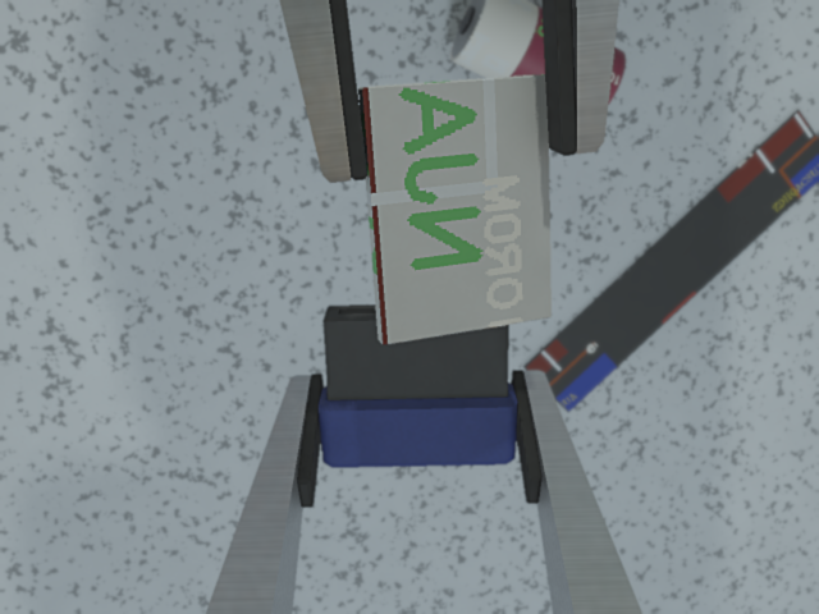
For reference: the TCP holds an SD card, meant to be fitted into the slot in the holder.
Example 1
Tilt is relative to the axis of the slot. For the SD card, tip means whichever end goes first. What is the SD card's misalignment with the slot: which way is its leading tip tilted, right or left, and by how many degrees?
Right, 2.5 degrees
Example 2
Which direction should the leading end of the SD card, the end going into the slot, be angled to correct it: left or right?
left
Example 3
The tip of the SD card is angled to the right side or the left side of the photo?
It is angled to the right side.
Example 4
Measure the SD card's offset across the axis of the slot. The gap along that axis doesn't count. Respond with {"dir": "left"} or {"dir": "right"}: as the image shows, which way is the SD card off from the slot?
{"dir": "right"}
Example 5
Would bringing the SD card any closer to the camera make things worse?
Yes
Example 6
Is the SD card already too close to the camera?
Yes
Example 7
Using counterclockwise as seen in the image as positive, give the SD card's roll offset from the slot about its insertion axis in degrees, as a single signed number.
17.7
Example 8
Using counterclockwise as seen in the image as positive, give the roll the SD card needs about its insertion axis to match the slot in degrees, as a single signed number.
-17.7
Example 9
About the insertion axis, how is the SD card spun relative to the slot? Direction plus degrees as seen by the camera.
CCW 17.7°
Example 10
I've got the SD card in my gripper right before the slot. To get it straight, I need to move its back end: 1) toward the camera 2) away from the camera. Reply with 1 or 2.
1
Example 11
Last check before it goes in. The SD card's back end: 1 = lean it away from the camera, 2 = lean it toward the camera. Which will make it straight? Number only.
2
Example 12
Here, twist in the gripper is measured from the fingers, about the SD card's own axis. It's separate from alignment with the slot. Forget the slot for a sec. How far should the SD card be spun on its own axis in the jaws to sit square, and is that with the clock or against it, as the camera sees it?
12.2 degrees with the clock
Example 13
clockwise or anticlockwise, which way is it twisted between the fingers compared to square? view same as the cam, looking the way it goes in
anticlockwise
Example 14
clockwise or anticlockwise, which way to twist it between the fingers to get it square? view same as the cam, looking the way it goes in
clockwise
